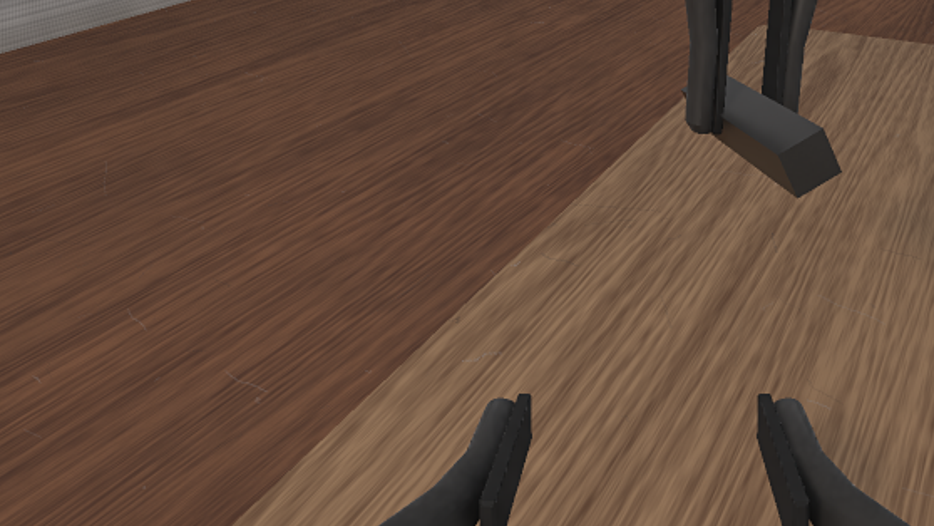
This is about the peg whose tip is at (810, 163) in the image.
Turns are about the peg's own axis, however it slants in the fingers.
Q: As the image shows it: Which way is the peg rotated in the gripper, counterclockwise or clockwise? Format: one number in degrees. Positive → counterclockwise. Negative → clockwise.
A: 30.3
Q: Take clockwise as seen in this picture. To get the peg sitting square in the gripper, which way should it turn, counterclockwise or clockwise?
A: Clockwise
